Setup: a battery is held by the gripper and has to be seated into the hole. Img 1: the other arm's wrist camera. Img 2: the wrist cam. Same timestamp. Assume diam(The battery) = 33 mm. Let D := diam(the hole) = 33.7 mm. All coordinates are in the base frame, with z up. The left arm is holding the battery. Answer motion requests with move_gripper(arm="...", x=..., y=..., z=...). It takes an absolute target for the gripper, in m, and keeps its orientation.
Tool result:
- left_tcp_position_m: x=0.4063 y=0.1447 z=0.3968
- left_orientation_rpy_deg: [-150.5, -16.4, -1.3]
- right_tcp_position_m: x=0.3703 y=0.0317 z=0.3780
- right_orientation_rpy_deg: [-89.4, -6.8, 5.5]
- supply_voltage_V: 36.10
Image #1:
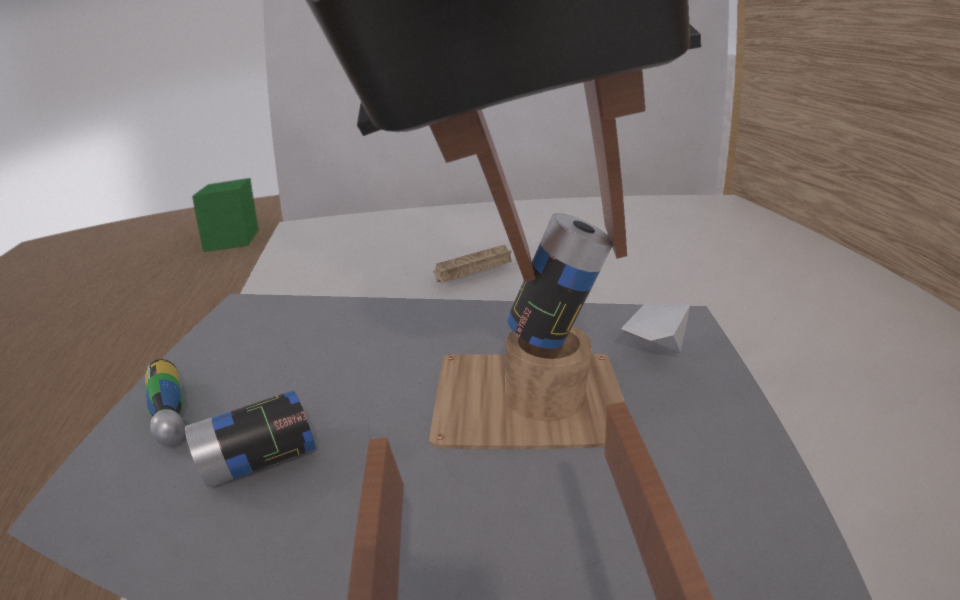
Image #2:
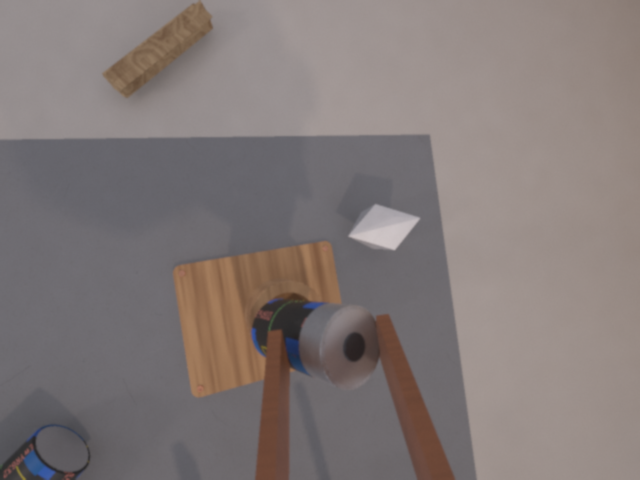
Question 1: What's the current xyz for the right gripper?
x=0.3703 y=0.0317 z=0.3780
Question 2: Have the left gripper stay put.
move_gripper(arm="left", x=0.4063, y=0.1447, z=0.3968)
